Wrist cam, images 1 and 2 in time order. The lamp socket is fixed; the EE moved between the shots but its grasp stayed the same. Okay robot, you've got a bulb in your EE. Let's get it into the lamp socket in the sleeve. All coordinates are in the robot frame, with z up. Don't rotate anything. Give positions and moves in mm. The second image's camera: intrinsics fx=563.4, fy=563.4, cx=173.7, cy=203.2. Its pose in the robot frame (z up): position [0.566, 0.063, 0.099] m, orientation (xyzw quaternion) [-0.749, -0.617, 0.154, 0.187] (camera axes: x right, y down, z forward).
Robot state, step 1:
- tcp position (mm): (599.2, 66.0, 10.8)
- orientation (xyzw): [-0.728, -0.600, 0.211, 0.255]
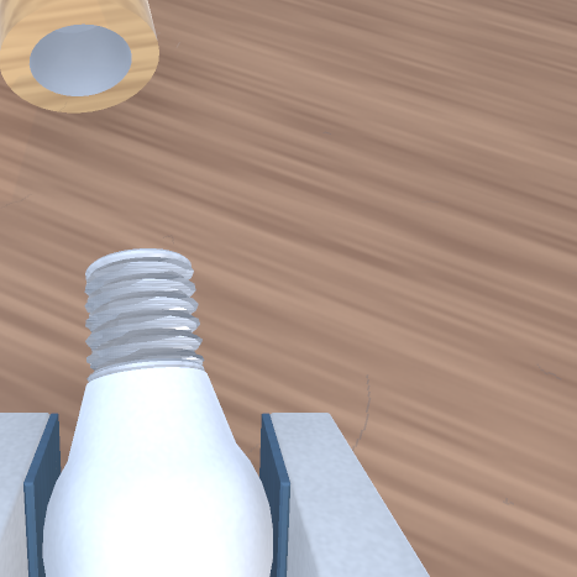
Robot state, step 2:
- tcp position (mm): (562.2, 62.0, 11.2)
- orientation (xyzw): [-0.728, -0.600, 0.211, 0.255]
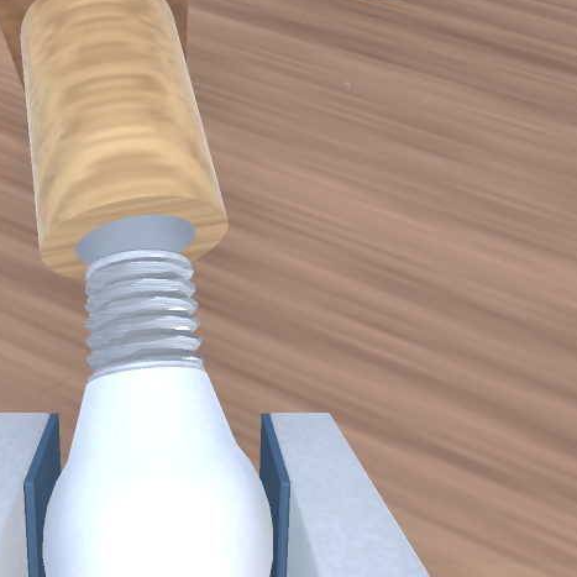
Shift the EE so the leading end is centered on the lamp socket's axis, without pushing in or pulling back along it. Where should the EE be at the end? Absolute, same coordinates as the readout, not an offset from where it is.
(562.2, 62.3, 14.3)

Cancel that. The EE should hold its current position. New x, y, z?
(562.2, 62.0, 11.2)

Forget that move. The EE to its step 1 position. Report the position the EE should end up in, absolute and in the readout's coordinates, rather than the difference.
(599.2, 66.0, 10.8)
